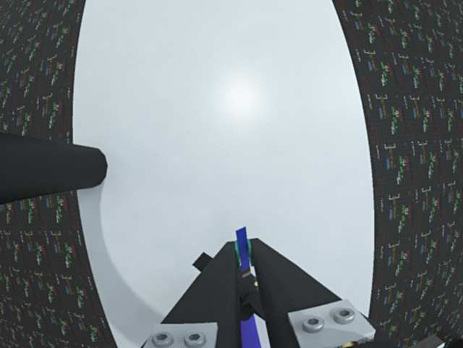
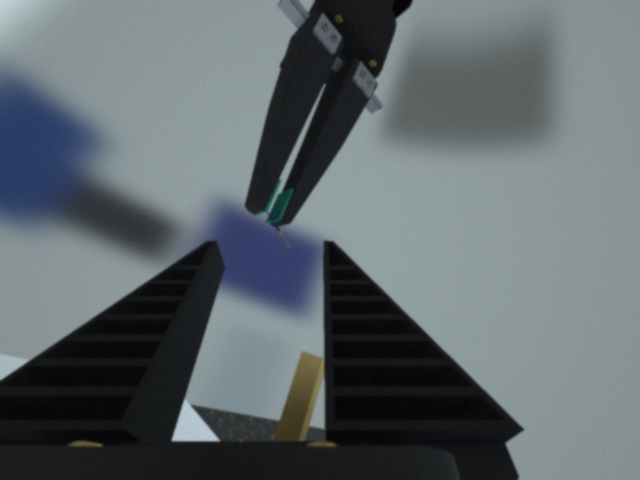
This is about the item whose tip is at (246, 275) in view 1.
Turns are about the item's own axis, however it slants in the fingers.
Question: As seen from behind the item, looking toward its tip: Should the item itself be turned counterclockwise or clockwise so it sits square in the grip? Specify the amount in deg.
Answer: 23° clockwise
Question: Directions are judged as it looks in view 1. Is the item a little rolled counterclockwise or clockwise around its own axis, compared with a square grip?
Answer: counterclockwise
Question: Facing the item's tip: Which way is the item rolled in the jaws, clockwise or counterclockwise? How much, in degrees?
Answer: 23° clockwise
